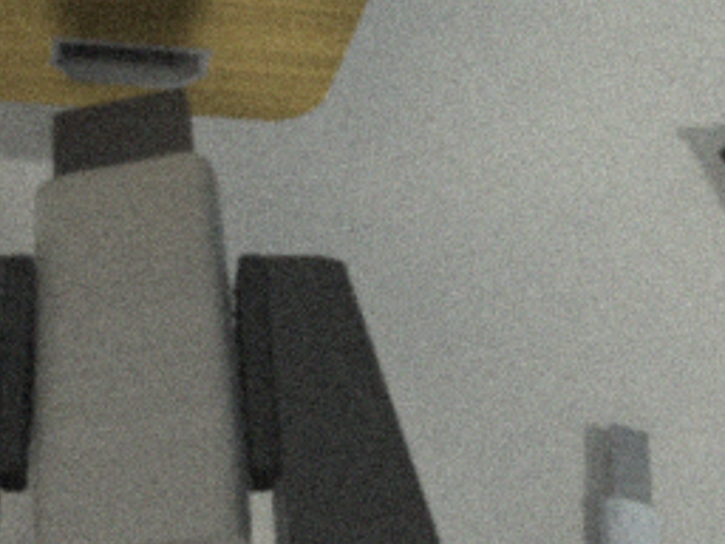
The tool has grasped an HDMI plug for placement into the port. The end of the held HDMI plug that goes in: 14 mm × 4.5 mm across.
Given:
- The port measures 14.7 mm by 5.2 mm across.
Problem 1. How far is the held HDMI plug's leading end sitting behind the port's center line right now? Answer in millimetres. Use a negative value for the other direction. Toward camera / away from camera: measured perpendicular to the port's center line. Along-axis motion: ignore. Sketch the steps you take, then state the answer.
Tip at (123, 110), port at (129, 64)
Gap along the axis ≈ 2.7 mm
Pushed straight in, it lands at (123, 89)
Its miss has a component of 25.1 px away from the viewer
Scale that way ≈ 6.06 px/mm
Offset = 25.1 / 6.06 = 4.1 mm
=> 4.1
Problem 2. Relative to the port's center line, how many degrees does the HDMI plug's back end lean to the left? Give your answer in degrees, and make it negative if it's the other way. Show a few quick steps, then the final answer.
Tip at (123, 110)
30 mm back along its center line: (136, 384)
If it were straight, that would be at (121, 382)
The difference has a component of 15.3 px to the right
At about 11.35 px/mm, that's 15.3 / 11.35 = 1.3 mm
Its back end leans asin(1.3 / 30) = 2° that way, so its tip points to the left
=> -2
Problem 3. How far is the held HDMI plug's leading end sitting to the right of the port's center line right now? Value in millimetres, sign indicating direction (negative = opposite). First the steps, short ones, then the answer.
Tip at (123, 110), port at (129, 64)
Gap along the axis ≈ 2.7 mm
Pushed straight in, it lands at (123, 89)
Its miss has a component of 5.6 px to the left
Scale that way ≈ 9.62 px/mm
Offset = 5.6 / 9.62 = 0.6 mm
=> -0.6
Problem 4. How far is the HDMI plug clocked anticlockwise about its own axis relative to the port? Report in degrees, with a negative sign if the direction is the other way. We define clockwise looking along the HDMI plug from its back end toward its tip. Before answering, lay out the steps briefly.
Across its tip, its midline runs from (59, 123) to (188, 96)
Matched to the port, that would run from (56, 107) to (189, 112)
So it's rolled about 23° anticlockwise
=> 23
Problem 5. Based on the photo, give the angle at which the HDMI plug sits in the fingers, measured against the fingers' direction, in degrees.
3
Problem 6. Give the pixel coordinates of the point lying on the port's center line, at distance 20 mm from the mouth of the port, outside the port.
(128, 233)
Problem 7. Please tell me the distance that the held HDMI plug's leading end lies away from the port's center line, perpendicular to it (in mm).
4.2
